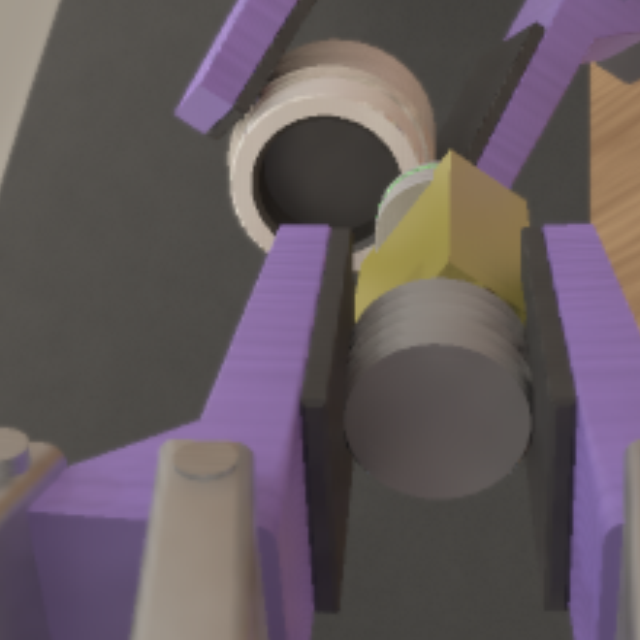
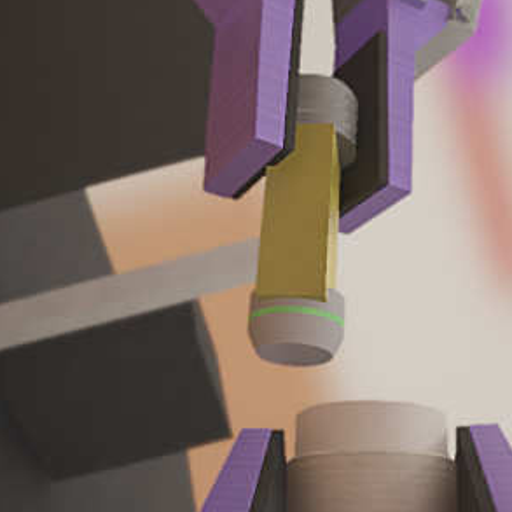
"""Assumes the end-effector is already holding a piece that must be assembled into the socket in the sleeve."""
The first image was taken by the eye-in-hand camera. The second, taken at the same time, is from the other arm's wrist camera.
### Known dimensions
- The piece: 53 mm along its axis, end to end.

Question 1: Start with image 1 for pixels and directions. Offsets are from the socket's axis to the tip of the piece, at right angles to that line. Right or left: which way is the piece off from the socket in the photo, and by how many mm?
Right, 16 mm
